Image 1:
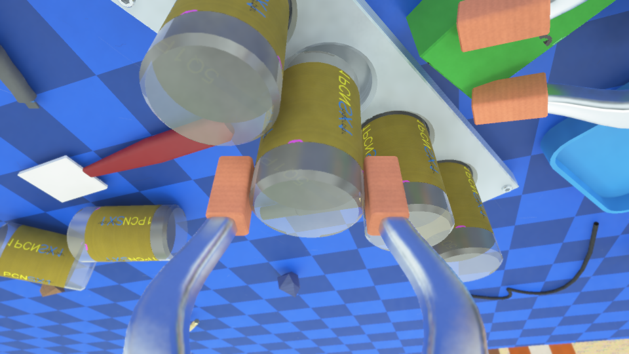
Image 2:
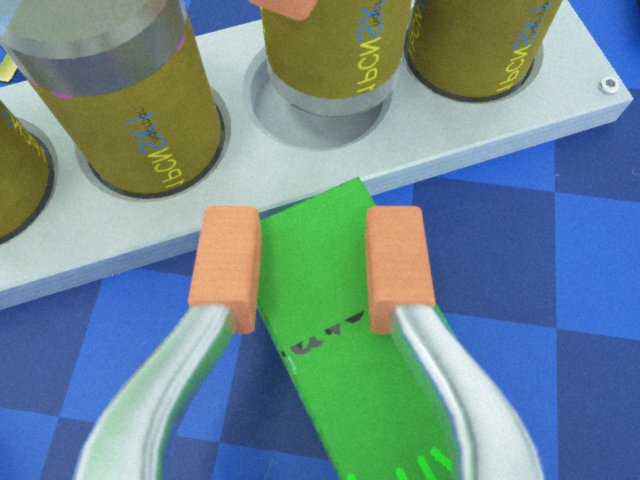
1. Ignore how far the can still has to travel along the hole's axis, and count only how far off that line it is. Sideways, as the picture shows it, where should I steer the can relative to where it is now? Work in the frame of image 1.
Further right
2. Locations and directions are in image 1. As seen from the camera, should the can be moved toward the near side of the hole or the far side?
far
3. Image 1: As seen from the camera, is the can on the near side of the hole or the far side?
near
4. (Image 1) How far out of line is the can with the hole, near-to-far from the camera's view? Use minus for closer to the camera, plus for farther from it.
-2.7 mm
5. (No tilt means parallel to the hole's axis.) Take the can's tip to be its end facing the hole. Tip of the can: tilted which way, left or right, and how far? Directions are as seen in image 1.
3° to the right
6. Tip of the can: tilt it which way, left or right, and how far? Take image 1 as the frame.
3° to the left
